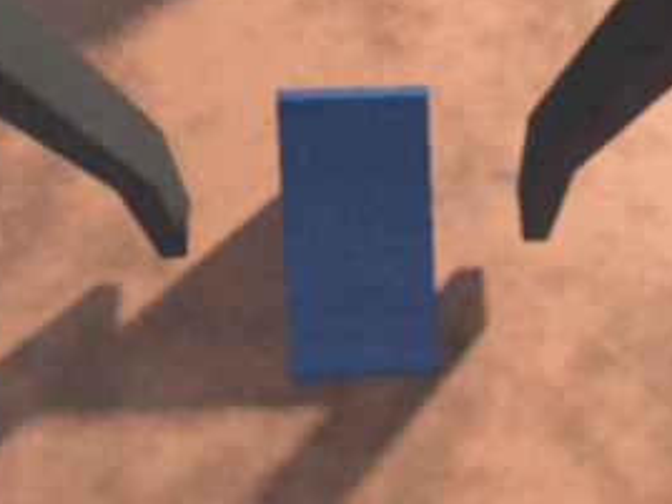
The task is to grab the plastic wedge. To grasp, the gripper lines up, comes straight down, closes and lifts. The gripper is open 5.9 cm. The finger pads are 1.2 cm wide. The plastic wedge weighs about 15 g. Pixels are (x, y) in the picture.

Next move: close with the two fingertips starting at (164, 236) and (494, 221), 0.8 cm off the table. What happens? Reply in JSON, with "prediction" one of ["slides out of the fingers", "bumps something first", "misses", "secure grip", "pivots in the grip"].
{"prediction": "secure grip"}
